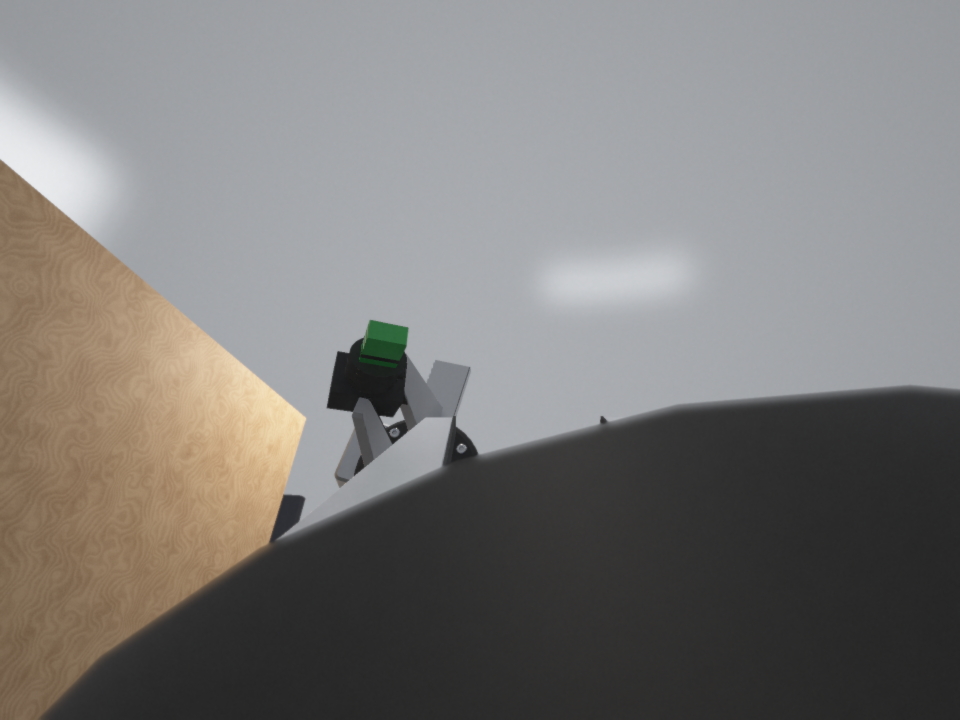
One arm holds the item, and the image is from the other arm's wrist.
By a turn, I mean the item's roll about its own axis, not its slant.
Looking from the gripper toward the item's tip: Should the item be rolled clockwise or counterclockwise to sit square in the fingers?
counterclockwise

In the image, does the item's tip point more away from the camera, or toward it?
toward
